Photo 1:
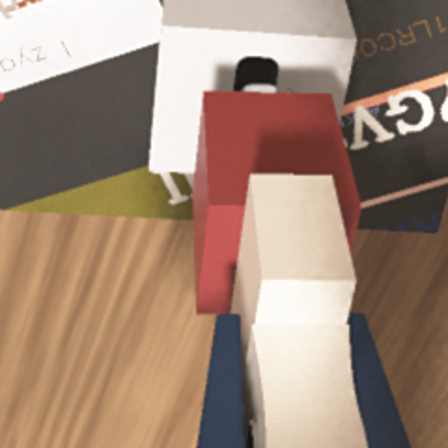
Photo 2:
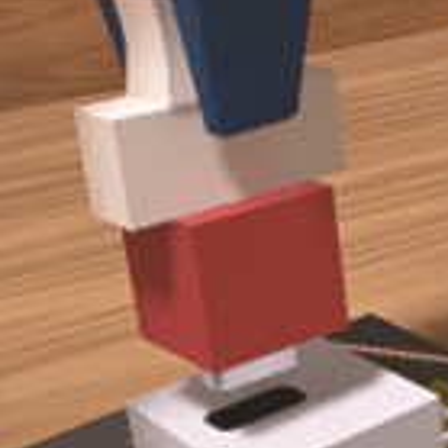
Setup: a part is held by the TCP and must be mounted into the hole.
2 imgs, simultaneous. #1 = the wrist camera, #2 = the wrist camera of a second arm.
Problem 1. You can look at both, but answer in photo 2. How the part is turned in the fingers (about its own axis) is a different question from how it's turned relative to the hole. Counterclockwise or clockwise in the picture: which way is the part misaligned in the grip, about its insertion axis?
clockwise
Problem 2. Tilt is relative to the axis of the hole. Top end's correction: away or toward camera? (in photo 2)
toward
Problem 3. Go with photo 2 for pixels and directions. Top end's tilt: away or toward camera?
away
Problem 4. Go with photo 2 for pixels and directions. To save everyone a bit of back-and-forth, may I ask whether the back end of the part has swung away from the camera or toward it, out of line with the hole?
Away
